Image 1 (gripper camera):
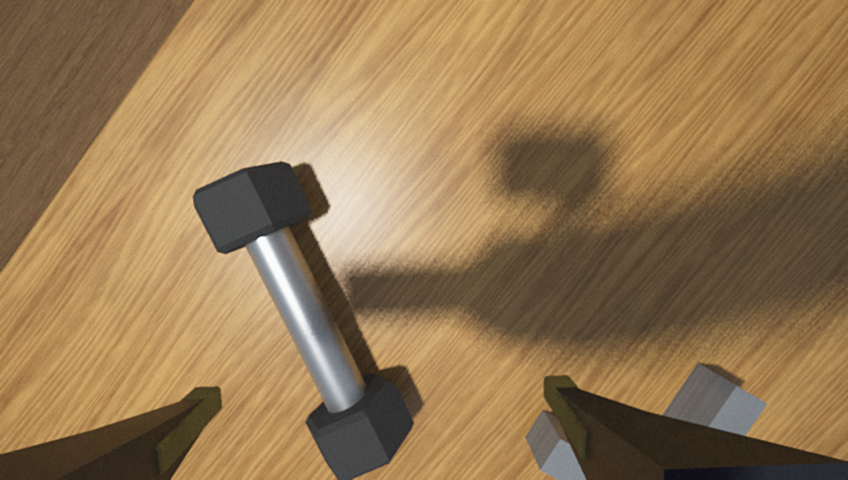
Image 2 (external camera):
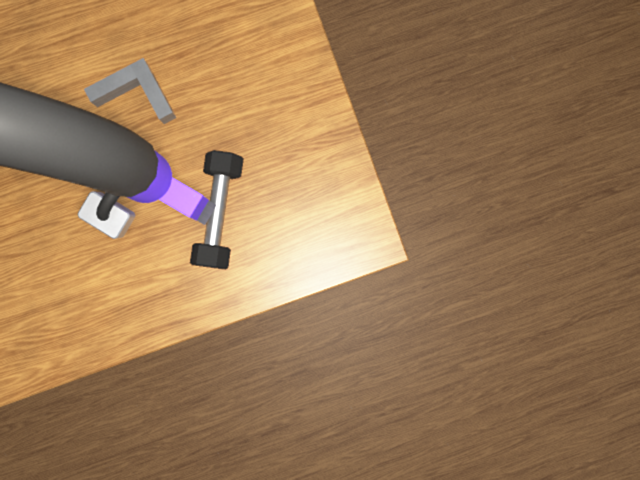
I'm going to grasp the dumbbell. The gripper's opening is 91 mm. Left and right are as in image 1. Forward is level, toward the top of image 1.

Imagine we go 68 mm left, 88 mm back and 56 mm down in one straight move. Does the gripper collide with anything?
No
